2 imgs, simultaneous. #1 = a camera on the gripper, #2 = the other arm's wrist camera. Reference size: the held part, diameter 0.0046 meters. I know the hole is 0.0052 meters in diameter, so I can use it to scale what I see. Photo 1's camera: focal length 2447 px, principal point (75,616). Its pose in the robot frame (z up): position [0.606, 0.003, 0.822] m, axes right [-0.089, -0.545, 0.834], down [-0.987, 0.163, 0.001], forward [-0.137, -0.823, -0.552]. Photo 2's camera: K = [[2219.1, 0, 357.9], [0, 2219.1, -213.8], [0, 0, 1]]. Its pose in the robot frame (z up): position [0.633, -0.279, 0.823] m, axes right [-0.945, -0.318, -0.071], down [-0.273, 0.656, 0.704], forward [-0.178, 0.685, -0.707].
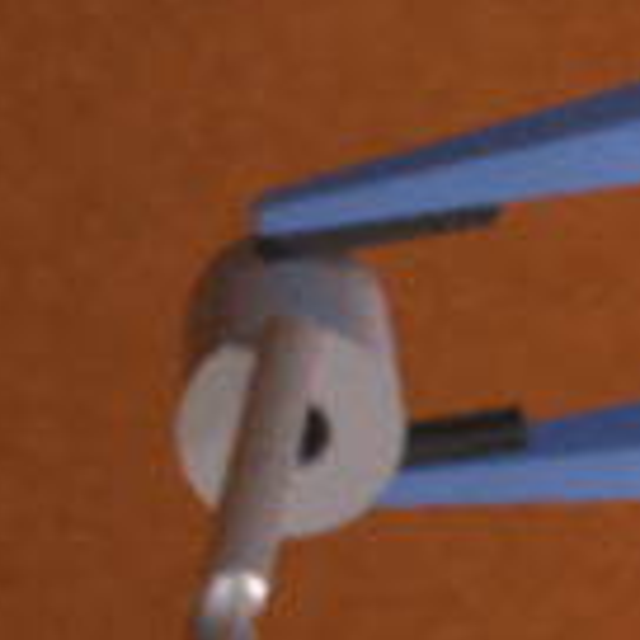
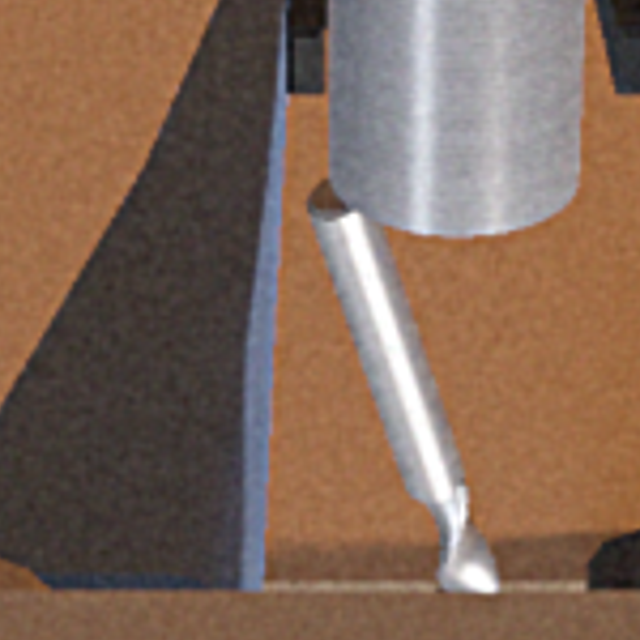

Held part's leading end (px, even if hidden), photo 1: (291,334)
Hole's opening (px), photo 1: (290,433)
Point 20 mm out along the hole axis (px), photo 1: (297,544)
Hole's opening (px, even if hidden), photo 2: (453,173)
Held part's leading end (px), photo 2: (336,192)
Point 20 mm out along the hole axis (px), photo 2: (448,425)
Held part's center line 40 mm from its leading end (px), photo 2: (470,580)
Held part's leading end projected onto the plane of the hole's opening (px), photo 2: (336,182)
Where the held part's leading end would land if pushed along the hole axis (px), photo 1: (291,331)
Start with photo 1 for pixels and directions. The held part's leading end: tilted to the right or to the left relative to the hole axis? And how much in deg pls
Right, 10 deg
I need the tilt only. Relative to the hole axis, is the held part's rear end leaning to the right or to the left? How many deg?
Left, 10 deg
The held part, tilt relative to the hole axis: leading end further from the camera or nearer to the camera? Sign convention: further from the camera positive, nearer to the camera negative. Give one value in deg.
-16
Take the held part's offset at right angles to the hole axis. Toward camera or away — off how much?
8.1 mm toward the camera.
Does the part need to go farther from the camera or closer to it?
Farther from the camera, by 8.1 mm.
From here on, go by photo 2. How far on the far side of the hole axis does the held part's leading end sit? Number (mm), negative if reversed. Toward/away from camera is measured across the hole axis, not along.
-1.5
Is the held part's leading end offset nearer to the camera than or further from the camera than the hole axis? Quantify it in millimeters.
Nearer, 1.5 mm
